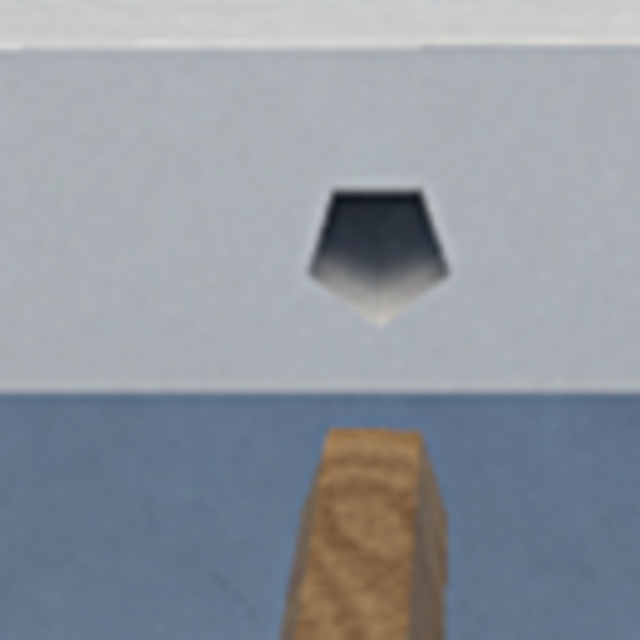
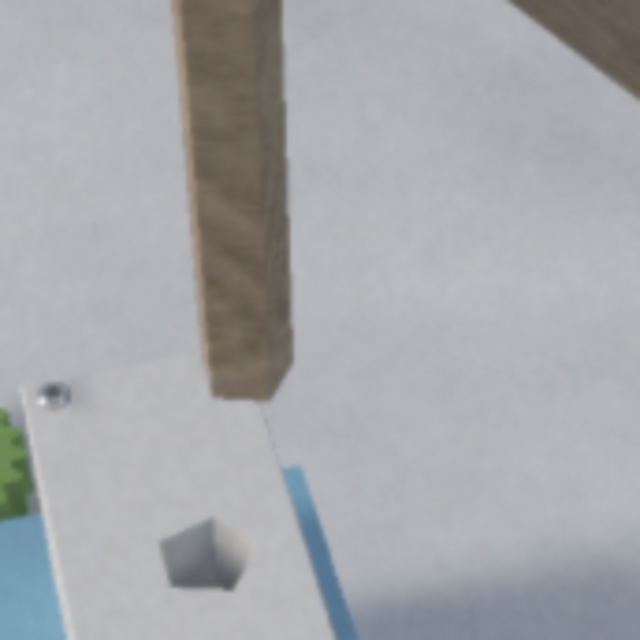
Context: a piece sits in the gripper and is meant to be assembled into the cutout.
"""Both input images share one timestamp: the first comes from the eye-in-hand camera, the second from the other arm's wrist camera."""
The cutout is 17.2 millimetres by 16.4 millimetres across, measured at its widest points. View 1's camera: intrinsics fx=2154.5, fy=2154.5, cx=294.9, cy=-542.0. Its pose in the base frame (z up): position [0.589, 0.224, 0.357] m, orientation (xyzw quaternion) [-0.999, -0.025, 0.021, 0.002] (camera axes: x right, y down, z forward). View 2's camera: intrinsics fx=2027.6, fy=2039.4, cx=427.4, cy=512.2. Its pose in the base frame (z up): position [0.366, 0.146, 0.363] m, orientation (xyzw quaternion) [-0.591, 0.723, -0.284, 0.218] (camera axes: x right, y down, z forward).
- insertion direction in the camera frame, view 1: [0.04, 0.00, 1.00]
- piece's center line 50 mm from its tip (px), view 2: x=230, y=122
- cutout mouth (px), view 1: x=378, y=251
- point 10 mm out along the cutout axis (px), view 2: x=203, y=517
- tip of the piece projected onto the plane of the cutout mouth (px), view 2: x=256, y=547
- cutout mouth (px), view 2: x=206, y=556
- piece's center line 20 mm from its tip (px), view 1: x=364, y=592
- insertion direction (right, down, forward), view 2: [-0.02, 0.67, 0.74]
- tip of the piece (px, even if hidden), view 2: x=245, y=373
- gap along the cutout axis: 41 mm
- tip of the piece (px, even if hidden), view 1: x=375, y=489
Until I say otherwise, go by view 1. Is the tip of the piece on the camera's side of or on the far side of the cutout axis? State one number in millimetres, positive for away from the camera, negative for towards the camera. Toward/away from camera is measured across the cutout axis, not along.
9
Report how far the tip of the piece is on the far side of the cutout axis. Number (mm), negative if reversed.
9
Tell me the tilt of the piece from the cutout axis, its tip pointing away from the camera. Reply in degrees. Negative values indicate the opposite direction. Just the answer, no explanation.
0
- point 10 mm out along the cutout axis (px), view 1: x=378, y=283
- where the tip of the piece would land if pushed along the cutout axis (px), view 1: x=376, y=324
